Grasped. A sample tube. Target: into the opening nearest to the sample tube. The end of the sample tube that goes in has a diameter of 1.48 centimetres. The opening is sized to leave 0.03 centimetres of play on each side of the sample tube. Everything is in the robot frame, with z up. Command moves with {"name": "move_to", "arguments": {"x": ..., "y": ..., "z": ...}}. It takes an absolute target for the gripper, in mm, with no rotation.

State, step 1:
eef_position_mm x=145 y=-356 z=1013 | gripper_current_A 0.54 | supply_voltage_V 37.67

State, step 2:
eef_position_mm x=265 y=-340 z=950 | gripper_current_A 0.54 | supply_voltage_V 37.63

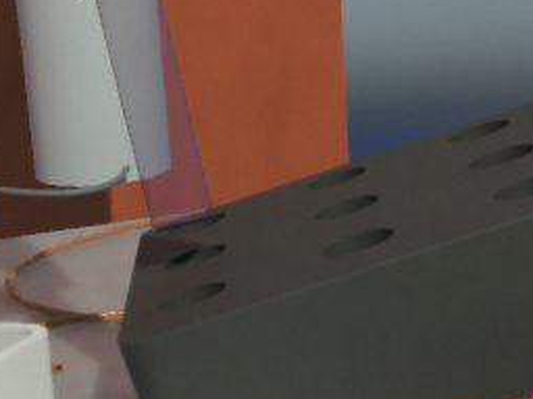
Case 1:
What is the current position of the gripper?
x=265 y=-340 z=950
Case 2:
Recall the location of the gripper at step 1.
x=145 y=-356 z=1013
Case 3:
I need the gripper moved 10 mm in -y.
{"name": "move_to", "arguments": {"x": 265, "y": -350, "z": 950}}
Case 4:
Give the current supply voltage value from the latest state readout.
37.63 V
